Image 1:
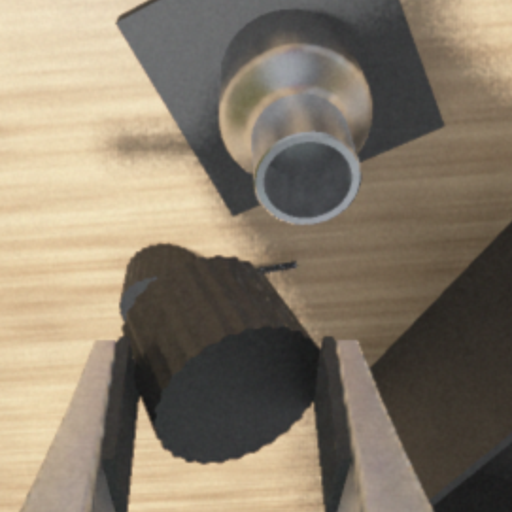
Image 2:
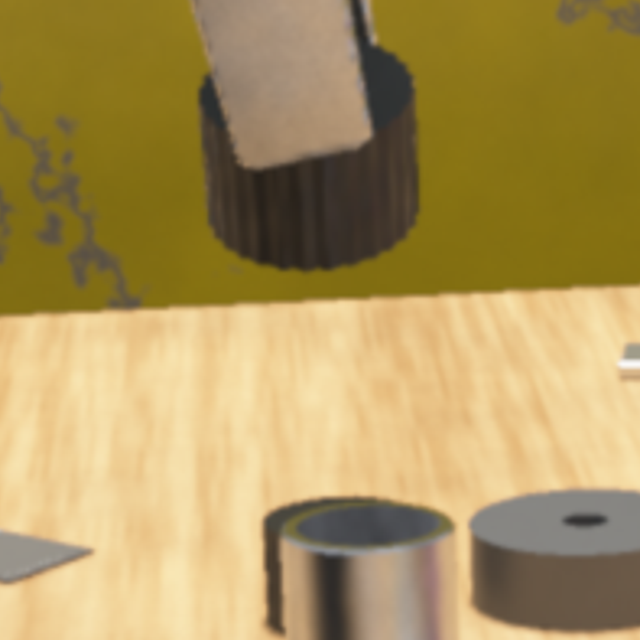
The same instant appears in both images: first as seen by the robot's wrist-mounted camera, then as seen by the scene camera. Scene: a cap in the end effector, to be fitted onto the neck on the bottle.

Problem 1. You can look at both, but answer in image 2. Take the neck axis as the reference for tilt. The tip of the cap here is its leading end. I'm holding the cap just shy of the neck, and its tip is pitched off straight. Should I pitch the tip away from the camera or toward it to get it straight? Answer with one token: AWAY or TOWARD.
TOWARD
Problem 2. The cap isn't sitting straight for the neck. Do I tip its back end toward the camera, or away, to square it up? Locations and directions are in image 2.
Away
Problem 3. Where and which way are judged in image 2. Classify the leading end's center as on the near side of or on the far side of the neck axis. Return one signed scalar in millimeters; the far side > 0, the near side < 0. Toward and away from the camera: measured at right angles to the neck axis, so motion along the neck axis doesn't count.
19.5
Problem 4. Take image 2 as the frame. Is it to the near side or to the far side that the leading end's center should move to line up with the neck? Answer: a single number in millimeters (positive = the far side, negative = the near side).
-19.5
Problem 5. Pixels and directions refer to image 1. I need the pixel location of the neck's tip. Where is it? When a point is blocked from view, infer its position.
(307, 181)
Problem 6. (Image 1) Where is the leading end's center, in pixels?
(199, 323)
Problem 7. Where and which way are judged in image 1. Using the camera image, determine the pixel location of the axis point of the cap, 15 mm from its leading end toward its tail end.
(238, 391)
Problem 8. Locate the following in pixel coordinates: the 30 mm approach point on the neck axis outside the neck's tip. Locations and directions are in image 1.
(327, 283)
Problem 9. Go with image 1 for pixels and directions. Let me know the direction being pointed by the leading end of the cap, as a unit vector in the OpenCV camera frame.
[-0.38, -0.52, 0.77]
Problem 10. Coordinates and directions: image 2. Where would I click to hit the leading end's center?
(313, 211)
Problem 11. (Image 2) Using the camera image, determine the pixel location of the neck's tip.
(368, 525)
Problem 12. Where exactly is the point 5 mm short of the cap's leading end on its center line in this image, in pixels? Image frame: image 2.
(311, 174)
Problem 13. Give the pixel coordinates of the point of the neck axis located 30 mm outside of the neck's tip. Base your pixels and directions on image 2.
(357, 265)
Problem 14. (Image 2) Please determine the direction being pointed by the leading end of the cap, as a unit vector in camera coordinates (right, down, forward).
[0.04, 0.76, 0.65]
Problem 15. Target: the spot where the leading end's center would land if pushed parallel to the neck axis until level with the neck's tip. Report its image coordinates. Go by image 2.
(326, 480)
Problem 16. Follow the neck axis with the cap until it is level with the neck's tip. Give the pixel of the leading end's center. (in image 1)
(205, 207)
